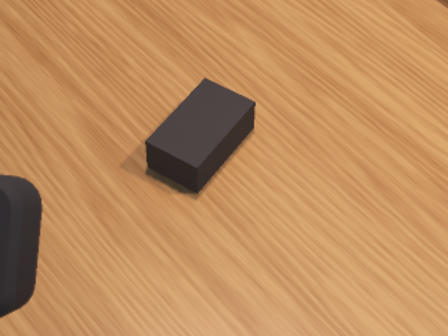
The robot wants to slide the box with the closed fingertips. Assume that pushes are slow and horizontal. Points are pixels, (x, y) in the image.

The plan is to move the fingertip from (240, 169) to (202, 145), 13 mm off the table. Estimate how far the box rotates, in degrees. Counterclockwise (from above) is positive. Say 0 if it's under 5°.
-17
